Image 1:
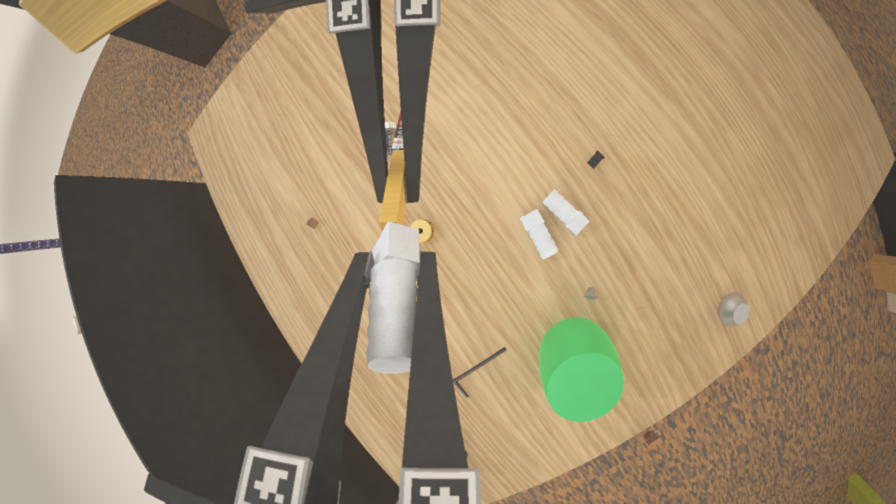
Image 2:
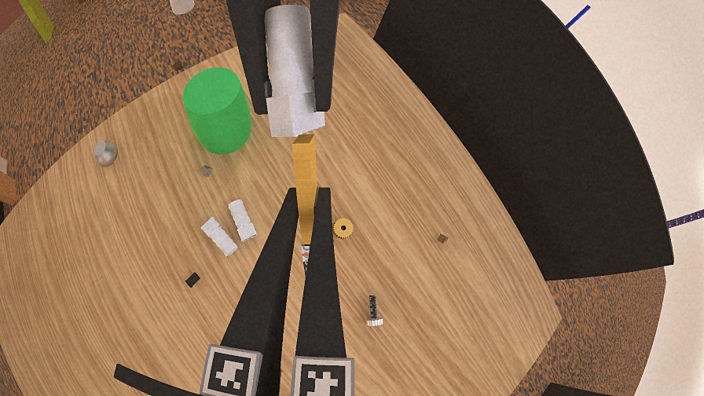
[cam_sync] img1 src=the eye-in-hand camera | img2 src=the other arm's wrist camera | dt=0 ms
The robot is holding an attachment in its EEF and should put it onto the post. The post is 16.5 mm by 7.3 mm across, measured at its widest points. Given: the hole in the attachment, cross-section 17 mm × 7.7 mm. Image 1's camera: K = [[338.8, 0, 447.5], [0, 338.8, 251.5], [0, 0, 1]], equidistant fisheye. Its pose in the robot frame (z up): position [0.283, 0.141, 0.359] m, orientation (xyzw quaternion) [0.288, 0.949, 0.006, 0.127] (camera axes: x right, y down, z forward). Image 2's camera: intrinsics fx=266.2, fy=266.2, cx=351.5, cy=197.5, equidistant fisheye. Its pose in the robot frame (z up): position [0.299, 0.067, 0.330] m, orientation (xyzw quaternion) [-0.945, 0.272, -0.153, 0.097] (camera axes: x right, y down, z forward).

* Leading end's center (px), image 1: [394, 241]
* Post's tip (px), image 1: [390, 234]
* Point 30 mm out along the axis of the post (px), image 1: [382, 295]
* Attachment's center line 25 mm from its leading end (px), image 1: [393, 292]
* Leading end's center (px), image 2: [299, 130]
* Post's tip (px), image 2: [304, 138]
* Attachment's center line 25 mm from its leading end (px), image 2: [292, 74]
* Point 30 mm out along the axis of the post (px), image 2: [301, 70]
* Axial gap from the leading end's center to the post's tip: 3.7 mm
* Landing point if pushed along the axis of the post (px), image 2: [299, 138]
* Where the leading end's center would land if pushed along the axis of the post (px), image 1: [395, 234]
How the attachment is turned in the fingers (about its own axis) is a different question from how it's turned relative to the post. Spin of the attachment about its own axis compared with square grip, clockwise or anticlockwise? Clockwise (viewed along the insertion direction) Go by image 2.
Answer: Clockwise
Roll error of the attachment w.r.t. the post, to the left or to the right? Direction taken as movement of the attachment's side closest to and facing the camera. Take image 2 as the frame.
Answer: Left
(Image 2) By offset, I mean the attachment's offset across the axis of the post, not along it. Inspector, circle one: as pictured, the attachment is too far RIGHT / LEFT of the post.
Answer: Left
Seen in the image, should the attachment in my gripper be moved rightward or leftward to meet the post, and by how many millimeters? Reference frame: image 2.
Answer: Rightward, 2.0 mm
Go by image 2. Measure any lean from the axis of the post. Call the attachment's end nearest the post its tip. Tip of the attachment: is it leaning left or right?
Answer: Right.
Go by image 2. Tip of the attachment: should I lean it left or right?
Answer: Left.
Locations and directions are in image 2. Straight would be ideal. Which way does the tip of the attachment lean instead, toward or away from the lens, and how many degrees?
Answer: Toward the lens, 2°
